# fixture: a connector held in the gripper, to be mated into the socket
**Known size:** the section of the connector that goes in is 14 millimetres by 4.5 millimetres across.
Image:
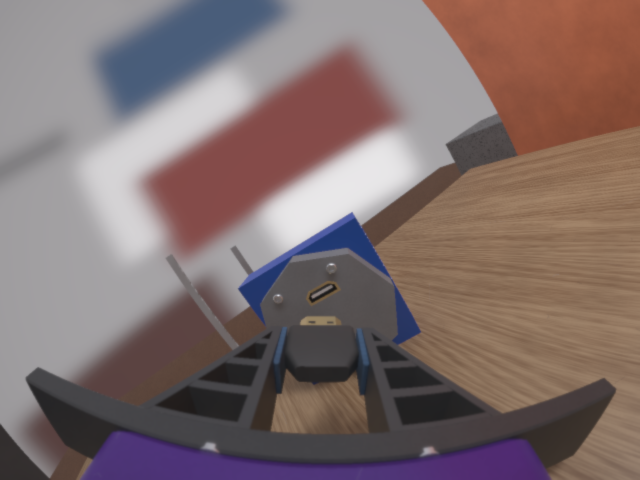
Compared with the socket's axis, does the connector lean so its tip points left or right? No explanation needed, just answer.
Left
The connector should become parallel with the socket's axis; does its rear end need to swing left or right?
Left
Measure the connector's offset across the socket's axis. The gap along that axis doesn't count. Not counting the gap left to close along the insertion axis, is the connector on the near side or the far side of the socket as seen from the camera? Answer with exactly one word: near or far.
near
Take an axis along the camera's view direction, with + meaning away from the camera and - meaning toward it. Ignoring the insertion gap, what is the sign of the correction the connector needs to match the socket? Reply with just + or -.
+
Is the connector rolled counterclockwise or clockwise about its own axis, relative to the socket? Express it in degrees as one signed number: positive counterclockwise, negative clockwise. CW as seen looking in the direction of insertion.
-33
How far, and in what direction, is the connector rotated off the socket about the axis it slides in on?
33 degrees clockwise
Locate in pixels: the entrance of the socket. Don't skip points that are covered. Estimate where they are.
[321, 292]
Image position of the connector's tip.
[320, 321]
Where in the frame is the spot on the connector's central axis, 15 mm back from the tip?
[321, 346]
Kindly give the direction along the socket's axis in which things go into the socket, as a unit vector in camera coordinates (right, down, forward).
[0.04, -0.23, 0.97]
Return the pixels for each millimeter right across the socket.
2.1
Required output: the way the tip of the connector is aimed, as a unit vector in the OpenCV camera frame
[-0.01, -0.25, 0.97]
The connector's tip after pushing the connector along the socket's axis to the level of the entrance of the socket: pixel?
[324, 285]
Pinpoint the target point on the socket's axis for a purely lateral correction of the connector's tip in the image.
[317, 330]
